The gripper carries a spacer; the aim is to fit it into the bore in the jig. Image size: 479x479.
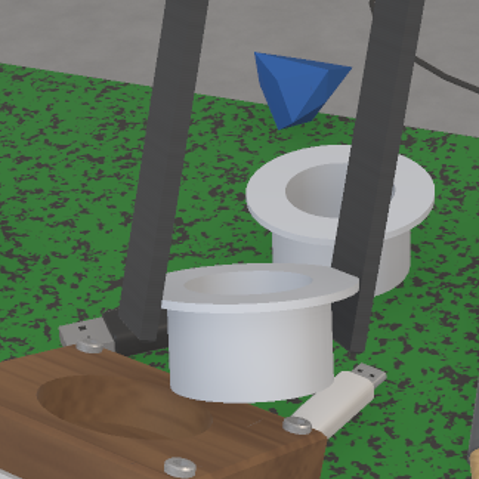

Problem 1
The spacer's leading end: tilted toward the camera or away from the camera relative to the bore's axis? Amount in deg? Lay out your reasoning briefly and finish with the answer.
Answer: If it were straight, the spacer would be seen about 72° from end-on
It's seen about 77° from end-on
Its back end leans 77 - 72 = 5° away from the camera, so its leading end points toward the camera
Answer: toward, 5°
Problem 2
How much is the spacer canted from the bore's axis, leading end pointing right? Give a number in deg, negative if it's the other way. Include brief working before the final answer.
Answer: Leading end at (252, 382)
20 mm back along its center line: (248, 298)
If it were straight, that would be at (267, 300)
The difference has a component of 18.3 px left
At about 4.28 px/mm, that's 18.3 / 4.28 = 4.3 mm
Its back end leans asin(4.3 / 20) = 12° that way, so its leading end points right
Answer: 12
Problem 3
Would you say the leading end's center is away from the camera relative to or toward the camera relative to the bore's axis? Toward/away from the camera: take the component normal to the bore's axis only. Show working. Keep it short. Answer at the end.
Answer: Leading end at (252, 382), bore at (125, 406)
Gap along the axis ≈ 6.6 mm
Pushed straight in, it lands at (247, 409)
Its miss has a component of 18.5 px away from the camera
Scale that way ≈ 1.4 px/mm
Offset = 18.5 / 1.4 = 13.2 mm
Answer: away
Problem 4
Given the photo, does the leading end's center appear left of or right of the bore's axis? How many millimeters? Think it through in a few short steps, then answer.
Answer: Leading end at (252, 382), bore at (125, 406)
Gap along the axis ≈ 6.6 mm
Pushed straight in, it lands at (247, 409)
Its miss has a component of 120.7 px right
Scale that way ≈ 4.32 px/mm
Offset = 120.7 / 4.32 = 27.9 mm
Answer: right, 27.9 mm
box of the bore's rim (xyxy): [36, 375, 212, 439]
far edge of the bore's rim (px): (132, 379)
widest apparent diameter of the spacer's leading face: 163 px
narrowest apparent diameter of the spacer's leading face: 39 px
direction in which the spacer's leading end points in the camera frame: [0.04, 1.00, 0.08]
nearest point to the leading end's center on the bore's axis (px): (129, 378)
